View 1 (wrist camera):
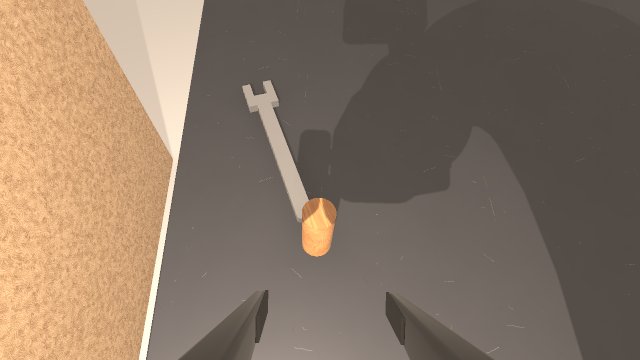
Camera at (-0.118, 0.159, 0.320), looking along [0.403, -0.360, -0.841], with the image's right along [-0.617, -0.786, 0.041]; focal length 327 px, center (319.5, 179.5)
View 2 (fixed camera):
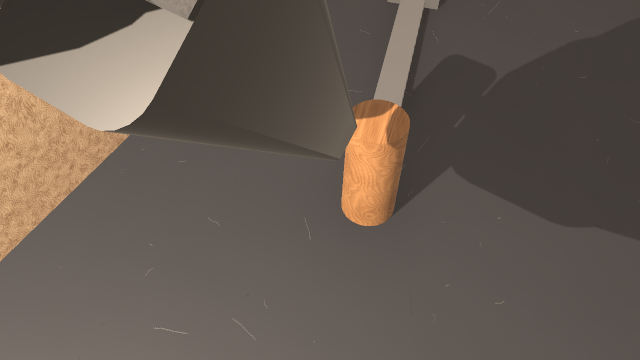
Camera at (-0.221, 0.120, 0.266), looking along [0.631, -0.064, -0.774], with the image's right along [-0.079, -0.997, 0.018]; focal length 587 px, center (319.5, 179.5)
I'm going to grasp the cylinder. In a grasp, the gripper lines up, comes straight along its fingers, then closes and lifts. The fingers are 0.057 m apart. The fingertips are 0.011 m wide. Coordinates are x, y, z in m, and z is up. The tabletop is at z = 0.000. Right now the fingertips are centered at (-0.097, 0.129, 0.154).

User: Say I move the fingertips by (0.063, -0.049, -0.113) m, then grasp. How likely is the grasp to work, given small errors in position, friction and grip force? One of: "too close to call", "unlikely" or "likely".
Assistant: unlikely

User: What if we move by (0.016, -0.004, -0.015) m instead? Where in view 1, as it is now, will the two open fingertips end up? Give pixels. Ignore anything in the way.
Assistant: (261, 278) and (365, 280)

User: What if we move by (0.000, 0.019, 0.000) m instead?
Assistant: (232, 327) and (355, 329)

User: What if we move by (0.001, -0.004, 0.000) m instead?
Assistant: (274, 293) and (390, 295)

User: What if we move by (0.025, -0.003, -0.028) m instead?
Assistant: (253, 274) and (349, 276)
